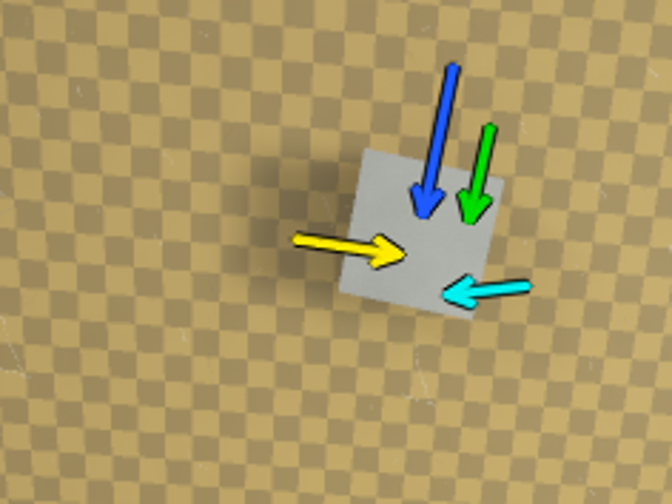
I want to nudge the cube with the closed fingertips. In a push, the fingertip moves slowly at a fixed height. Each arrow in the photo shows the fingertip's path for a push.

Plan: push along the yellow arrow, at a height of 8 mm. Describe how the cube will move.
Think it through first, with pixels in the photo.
The push goes from (296, 239) to (398, 254).
In the photo, it goes mostly right.
The center of mass is at (418, 234).
The push's line passes below the center of mass.
Pushing right, below the center of mass, turns it counterclockwise.
Answer: It slides, and turns counterclockwise by about 15° (seen from above).
